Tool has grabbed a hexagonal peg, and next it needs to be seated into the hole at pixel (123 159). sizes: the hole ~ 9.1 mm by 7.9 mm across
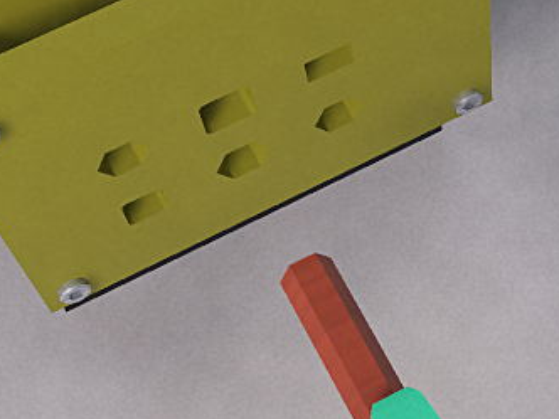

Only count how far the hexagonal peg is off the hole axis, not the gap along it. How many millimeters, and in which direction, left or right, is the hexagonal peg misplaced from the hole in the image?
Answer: 16.9 mm, right
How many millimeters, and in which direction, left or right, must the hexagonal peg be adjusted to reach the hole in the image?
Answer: 16.9 mm, left
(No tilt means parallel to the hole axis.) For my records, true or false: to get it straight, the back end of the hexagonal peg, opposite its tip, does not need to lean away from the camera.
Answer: False
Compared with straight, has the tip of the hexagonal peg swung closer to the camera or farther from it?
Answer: farther
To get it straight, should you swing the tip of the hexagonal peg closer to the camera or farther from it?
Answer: closer
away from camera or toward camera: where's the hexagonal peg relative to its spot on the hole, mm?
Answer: toward camera, 3.4 mm
